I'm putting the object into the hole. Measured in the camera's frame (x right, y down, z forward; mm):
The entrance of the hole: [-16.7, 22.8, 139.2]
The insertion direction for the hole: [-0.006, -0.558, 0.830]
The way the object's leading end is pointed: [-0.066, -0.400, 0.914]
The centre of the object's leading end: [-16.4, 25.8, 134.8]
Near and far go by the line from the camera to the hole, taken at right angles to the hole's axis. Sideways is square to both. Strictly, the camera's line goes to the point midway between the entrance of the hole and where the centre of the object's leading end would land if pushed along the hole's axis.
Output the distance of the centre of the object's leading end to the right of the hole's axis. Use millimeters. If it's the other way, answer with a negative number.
0.3

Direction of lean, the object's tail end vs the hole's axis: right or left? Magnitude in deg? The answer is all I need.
right, 2°

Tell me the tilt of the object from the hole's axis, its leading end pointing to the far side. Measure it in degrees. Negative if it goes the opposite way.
11
